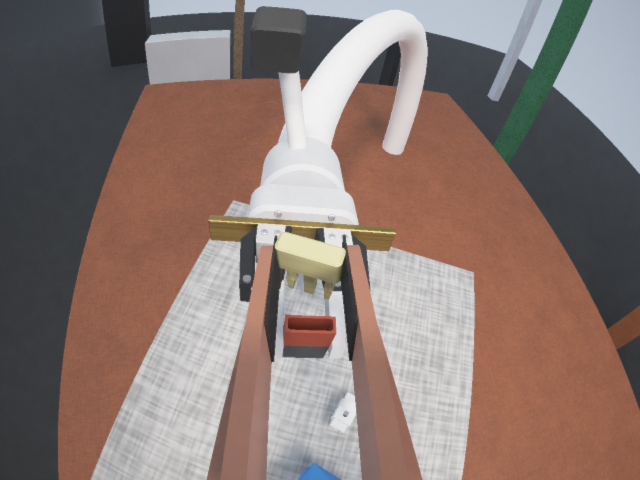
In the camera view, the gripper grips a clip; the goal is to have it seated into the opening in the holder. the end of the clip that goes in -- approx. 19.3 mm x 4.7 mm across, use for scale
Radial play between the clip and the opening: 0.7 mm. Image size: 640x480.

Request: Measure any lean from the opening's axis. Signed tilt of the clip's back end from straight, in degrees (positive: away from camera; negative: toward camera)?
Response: -5°
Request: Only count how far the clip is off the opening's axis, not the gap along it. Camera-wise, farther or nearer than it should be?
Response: Farther
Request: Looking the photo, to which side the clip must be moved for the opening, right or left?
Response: Right
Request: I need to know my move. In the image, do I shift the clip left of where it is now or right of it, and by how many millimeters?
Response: Right of it, 4 mm
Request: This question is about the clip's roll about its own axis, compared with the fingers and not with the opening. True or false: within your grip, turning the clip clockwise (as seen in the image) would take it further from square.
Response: True
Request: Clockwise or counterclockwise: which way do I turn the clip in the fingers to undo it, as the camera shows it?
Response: counterclockwise
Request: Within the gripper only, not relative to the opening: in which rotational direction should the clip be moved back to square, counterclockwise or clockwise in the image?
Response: Counterclockwise
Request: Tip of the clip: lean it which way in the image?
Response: Left
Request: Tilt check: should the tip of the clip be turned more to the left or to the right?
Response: left
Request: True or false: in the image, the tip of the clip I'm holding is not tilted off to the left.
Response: True
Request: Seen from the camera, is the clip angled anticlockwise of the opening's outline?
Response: No
